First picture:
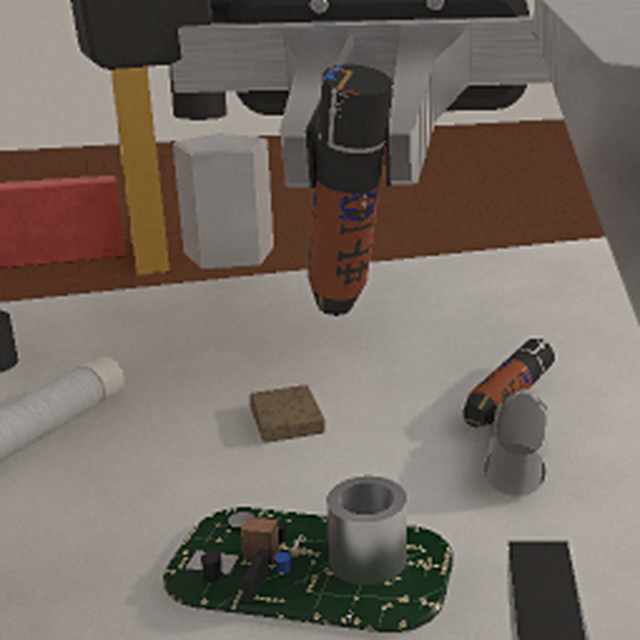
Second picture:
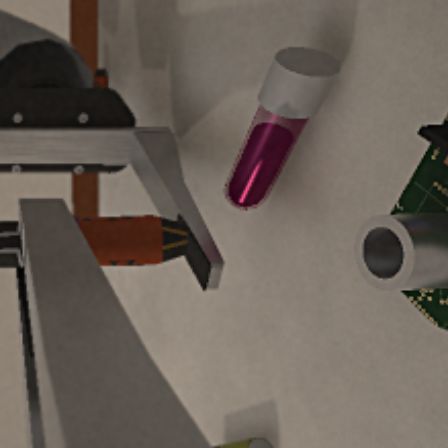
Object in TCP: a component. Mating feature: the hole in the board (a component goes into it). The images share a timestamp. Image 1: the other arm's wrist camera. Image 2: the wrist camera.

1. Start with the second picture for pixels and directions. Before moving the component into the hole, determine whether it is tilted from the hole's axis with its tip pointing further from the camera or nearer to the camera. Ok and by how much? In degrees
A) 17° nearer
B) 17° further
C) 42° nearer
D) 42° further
A
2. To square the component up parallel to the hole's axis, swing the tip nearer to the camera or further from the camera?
Further
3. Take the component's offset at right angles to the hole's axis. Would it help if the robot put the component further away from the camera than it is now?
Yes
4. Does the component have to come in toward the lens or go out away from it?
out
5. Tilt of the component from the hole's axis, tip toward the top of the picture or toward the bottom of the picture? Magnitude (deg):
1° down
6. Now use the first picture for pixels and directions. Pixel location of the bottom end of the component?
(334, 304)
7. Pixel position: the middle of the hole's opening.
(366, 498)
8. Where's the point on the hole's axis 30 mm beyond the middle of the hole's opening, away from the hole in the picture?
(364, 374)
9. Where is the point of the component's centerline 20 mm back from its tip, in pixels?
(343, 218)
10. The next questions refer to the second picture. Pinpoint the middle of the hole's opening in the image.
(382, 252)
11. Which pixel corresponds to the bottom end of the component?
(185, 239)
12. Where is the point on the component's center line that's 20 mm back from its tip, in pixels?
(94, 241)
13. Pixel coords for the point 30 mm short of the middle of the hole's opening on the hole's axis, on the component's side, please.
(251, 258)
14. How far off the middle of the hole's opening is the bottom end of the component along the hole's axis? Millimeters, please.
46 mm
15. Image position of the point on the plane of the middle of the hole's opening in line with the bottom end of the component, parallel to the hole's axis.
(388, 230)
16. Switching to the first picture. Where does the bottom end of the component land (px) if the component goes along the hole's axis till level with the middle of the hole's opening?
(341, 500)
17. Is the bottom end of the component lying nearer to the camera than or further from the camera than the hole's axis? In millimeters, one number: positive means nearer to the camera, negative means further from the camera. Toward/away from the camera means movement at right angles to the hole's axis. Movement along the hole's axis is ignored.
0
